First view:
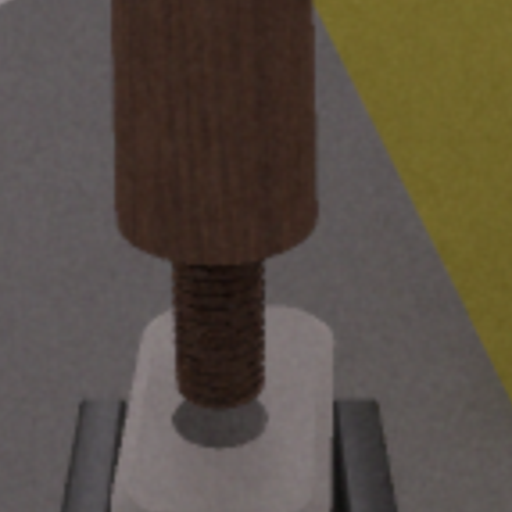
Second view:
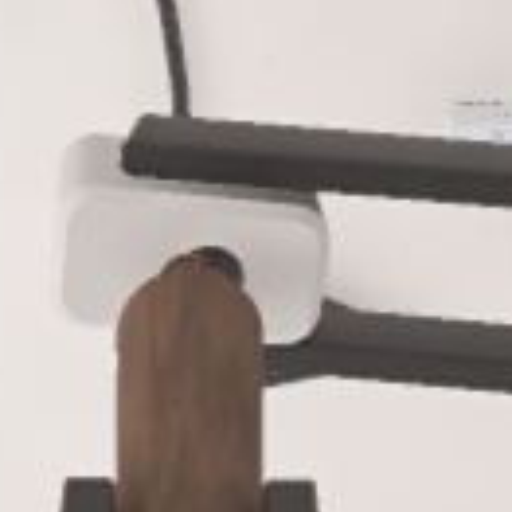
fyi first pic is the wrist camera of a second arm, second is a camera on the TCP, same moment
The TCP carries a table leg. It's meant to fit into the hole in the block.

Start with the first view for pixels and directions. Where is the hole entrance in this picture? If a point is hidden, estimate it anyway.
[220, 418]
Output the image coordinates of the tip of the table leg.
[220, 386]
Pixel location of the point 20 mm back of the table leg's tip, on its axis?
[217, 225]
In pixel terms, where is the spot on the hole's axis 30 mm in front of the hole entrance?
[215, 177]
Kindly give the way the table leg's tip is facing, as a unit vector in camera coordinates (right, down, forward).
[0.01, 0.83, 0.55]
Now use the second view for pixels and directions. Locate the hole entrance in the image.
[210, 278]
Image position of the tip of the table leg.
[190, 282]
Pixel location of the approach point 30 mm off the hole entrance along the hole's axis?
[221, 357]
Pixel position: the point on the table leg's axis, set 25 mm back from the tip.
[190, 348]
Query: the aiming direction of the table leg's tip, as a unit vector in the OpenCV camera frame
[0.00, -0.48, 0.88]
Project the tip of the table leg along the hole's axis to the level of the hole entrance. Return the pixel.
[189, 277]
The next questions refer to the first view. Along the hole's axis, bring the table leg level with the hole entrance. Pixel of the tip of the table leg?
[220, 401]
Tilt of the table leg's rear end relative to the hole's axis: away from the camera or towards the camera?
Away
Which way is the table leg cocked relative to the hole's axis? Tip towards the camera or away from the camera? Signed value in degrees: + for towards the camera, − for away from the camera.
2
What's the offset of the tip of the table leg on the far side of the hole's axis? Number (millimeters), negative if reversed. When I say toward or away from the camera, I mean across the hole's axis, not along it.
3
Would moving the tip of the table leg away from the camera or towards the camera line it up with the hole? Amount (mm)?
3 mm towards
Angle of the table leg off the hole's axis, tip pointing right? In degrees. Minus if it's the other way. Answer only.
0
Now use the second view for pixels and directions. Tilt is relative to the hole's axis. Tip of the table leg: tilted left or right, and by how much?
Right by 2°
